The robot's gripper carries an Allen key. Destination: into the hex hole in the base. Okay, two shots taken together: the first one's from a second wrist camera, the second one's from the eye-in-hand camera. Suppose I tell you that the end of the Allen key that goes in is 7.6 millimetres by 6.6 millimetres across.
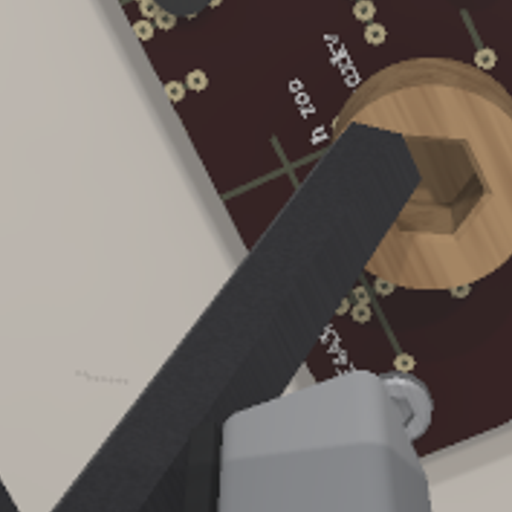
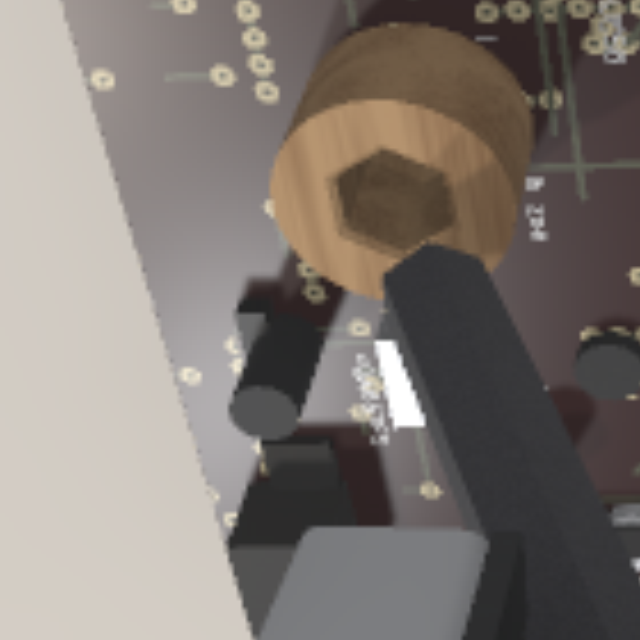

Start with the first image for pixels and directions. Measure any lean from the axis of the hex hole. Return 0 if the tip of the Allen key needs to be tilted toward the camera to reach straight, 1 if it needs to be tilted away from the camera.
1
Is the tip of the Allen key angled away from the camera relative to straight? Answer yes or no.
no
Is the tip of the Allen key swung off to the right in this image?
Yes.
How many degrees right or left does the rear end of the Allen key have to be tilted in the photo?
17.3° right.
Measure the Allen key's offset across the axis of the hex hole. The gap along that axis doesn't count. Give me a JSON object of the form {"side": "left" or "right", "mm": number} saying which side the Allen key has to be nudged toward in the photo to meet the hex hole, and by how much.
{"side": "right", "mm": 4.2}
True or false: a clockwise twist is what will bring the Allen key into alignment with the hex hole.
False
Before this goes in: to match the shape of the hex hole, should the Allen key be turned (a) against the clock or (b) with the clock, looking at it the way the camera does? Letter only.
a
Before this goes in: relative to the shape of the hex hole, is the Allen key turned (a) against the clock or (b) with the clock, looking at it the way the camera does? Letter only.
b
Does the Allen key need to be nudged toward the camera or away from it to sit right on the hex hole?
Away from it
